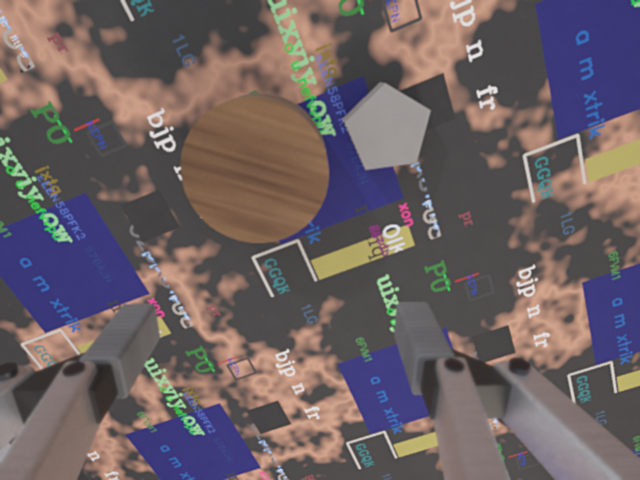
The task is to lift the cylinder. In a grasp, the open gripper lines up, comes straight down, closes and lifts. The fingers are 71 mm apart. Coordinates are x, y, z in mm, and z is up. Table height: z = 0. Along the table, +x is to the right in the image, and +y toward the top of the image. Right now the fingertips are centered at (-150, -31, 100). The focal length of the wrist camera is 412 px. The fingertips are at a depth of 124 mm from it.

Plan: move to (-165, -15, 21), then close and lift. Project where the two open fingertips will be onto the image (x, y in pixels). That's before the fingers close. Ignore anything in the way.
(179, 193) and (333, 193)

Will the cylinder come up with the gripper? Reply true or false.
true

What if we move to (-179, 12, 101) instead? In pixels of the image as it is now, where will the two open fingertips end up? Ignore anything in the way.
(15, 180) and (295, 180)

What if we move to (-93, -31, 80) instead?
(343, 286) and (545, 285)

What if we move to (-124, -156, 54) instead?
(275, 474) and (412, 472)
